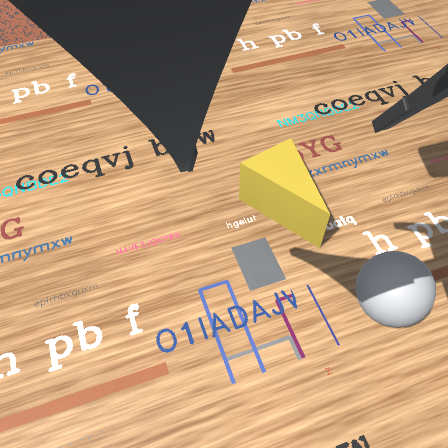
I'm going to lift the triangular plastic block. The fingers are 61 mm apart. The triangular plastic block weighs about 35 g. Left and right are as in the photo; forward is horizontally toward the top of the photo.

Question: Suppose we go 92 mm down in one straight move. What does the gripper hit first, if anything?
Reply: Nothing
